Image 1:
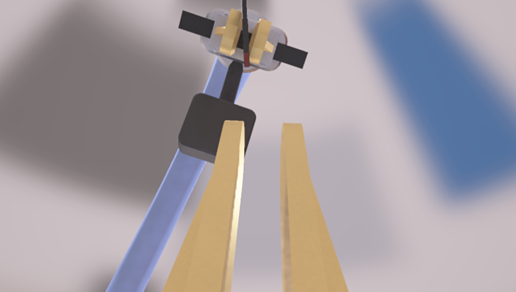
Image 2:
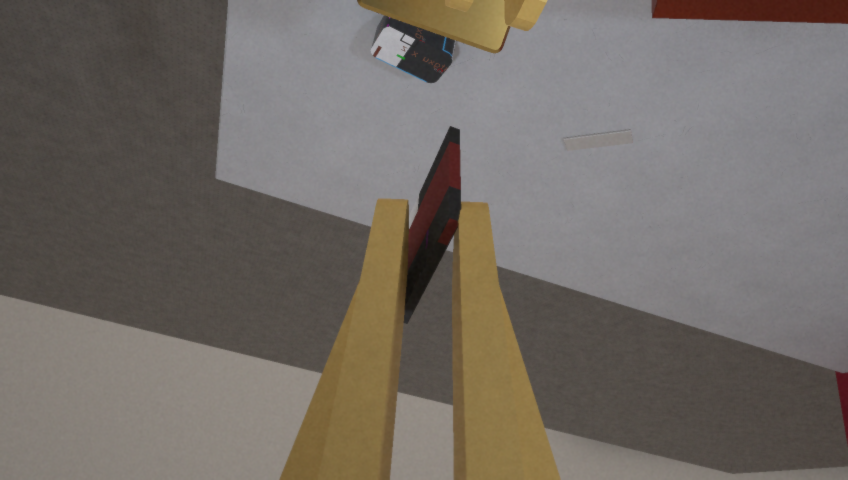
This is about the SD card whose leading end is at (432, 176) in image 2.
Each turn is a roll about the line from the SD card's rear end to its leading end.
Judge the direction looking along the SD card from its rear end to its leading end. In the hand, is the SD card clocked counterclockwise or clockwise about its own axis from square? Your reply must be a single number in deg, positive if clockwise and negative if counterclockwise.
20
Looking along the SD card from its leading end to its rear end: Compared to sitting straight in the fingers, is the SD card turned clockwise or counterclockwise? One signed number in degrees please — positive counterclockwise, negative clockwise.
20
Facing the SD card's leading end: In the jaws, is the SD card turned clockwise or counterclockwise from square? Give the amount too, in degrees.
Counterclockwise, 20 deg
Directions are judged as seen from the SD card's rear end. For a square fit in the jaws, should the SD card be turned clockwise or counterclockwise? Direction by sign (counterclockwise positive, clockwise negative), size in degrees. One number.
20
